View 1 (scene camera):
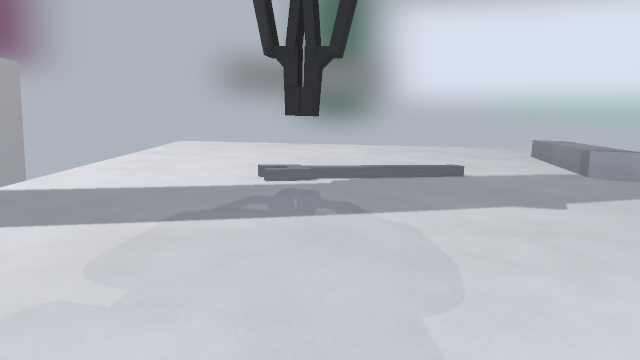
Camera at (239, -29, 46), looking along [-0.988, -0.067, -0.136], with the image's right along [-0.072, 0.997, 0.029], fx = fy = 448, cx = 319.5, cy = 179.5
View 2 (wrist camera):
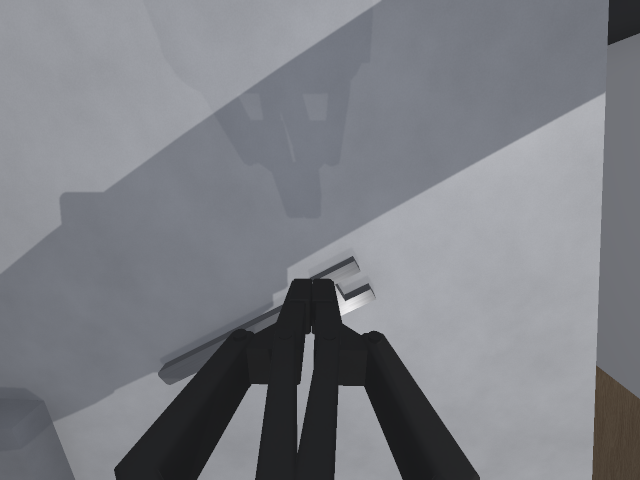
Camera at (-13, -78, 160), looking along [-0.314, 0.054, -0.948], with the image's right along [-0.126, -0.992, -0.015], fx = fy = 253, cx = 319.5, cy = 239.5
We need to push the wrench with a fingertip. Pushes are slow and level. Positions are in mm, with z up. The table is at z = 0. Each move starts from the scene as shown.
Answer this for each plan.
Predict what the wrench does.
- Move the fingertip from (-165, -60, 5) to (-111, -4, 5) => It slides along with almost no turn.
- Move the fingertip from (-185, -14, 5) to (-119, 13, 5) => It slides, and turns clockwise by about 25° (seen from above).
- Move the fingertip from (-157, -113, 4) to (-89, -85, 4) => It slides, and turns counterclockwise by about 20° (seen from above).
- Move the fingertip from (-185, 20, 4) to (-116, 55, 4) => It slides, and turns clockwise by about 30° (seen from above).
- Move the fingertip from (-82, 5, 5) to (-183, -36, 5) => It slides, and turns counterclockwise by about 40° (seen from above).
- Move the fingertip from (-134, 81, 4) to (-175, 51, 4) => It slides, and turns counterclockwise by about 15° (seen from above).
